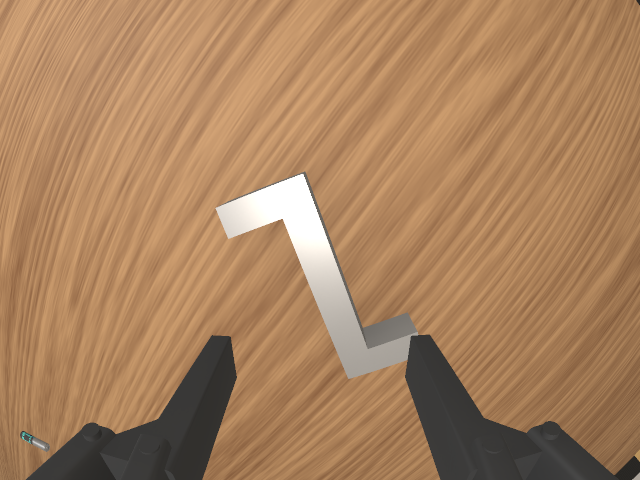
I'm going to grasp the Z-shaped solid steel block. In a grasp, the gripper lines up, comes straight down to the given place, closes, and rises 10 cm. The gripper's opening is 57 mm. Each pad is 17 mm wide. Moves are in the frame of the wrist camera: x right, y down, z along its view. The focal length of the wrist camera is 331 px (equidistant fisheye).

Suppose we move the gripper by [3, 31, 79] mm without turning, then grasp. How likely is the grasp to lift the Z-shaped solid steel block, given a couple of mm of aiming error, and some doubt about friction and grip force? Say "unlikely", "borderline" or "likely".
unlikely
